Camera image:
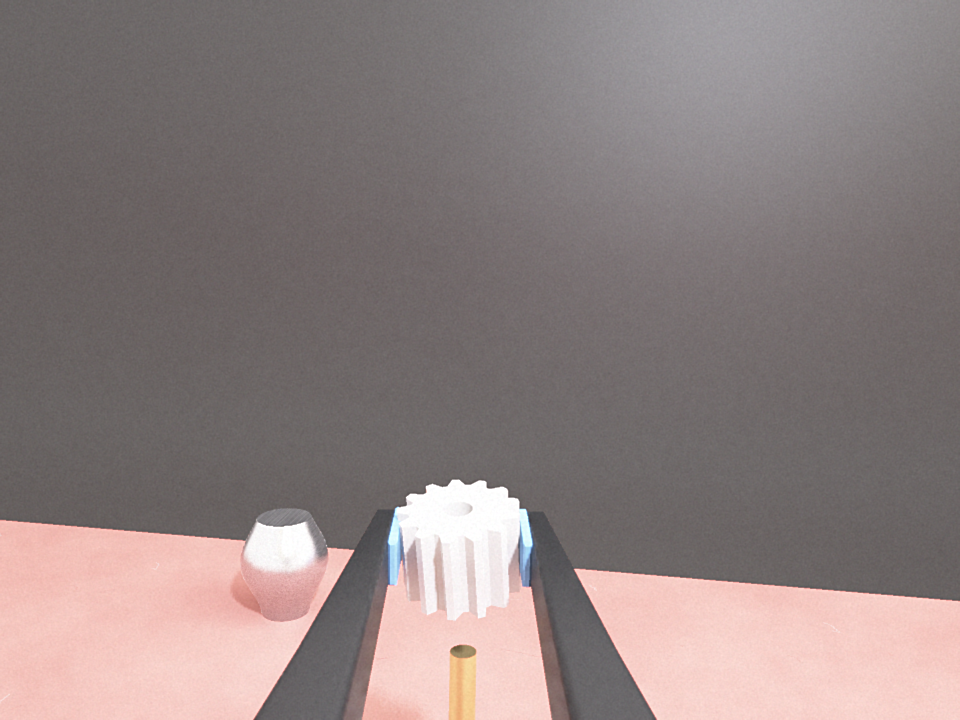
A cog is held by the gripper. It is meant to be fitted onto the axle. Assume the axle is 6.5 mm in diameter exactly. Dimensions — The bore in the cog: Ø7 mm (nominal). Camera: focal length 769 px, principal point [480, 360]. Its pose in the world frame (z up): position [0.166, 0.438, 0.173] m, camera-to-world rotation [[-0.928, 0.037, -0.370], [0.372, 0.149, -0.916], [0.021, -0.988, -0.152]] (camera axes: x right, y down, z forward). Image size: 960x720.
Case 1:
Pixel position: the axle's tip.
[463, 651]
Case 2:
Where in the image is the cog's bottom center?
[463, 582]
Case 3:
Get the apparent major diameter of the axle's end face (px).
27
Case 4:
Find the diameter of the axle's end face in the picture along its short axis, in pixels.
14
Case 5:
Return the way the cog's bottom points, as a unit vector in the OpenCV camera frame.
[0.05, 0.95, 0.32]
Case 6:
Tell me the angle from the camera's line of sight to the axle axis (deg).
60
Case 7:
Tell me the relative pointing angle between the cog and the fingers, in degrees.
83
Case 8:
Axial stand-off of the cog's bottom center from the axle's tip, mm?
17 mm
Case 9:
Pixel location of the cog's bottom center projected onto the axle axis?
[464, 585]
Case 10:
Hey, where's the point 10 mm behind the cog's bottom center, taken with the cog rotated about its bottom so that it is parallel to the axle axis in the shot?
[463, 542]
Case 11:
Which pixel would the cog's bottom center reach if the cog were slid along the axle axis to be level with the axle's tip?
[461, 647]
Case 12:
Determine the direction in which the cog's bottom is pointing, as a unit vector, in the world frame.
[-0.13, -0.14, -0.98]
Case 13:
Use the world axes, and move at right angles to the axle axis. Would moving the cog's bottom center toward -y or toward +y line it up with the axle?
+y
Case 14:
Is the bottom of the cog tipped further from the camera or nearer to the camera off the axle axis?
Further
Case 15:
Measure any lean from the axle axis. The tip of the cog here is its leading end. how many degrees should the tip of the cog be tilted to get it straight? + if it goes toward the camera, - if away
+10°
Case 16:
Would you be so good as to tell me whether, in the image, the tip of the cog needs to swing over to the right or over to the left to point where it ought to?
It needs to swing 4° over to the left.
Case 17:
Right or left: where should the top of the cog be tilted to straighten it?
right
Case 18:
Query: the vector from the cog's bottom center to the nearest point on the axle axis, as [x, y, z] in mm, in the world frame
[0.3, 1.8, 0.0]
